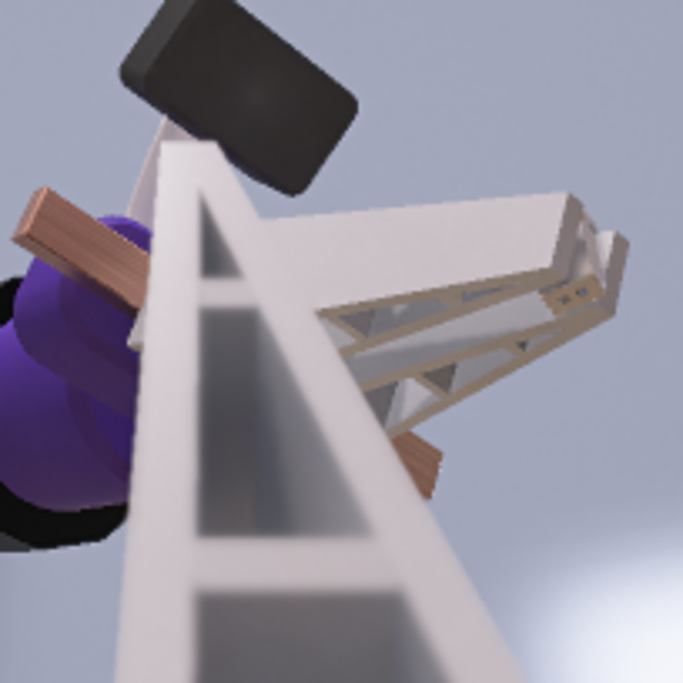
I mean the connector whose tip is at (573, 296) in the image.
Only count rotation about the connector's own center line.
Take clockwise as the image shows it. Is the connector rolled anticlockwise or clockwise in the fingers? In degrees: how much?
13° clockwise
